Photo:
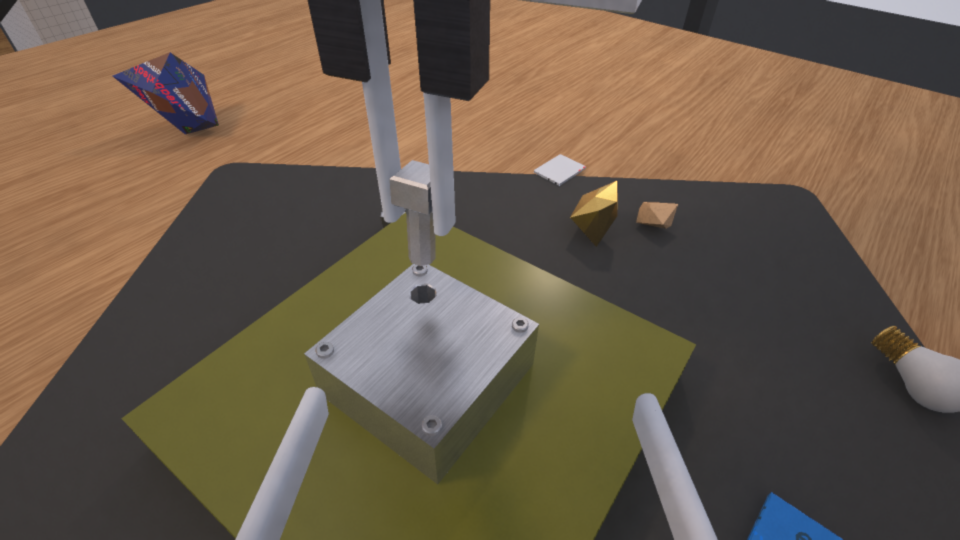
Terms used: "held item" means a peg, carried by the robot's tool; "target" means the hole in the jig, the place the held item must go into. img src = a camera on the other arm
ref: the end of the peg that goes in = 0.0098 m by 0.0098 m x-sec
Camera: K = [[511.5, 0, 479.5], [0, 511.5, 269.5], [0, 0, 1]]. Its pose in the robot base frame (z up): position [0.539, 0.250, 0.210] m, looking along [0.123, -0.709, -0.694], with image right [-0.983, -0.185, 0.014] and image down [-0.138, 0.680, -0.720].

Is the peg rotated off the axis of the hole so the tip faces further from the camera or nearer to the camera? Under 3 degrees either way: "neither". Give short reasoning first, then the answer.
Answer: If it were straight, the peg would be seen about 48° from end-on
It's seen about 52° from end-on
Its back end leans 52 - 48 = 4° further from the camera, so its tip points nearer to the camera
So: nearer
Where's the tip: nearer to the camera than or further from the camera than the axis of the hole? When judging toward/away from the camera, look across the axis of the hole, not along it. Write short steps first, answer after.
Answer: Tip at [422, 257], hole at [422, 293]
Gap along the axis ≈ 21.5 mm
Pushed straight in, it lands at [425, 295]
Its miss has a component of 2.0 px nearer to the camera
Scale that way ≈ 1.72 px/mm
Offset = 2.0 / 1.72 = 1.2 mm
So: nearer
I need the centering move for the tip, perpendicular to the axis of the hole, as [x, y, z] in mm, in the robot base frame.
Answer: [1.3, -0.8, 0.0]
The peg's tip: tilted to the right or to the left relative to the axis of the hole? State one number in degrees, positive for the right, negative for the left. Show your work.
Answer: Tip at [422, 257]
30 mm back along its center line: [419, 191]
If it were straight, that would be at [416, 194]
The difference has a component of 3.5 px to the right
At about 2.86 px/mm, that's 3.5 / 2.86 = 1.2 mm
Its back end leans asin(1.2 / 30) = 2° that way, so its tip points to the left
So: -2
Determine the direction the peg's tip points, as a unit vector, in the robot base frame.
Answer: [0.02, 0.08, -1.00]
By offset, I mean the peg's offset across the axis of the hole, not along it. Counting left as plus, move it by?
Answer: 1.0 mm
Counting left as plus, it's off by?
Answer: -1.0 mm
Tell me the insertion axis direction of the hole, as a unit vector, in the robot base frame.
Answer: [0.00, 0.00, -1.00]
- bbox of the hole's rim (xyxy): [410, 284, 435, 302]
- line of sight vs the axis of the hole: 44 degrees
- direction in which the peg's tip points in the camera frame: [-0.05, 0.77, 0.64]
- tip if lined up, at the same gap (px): [419, 255]
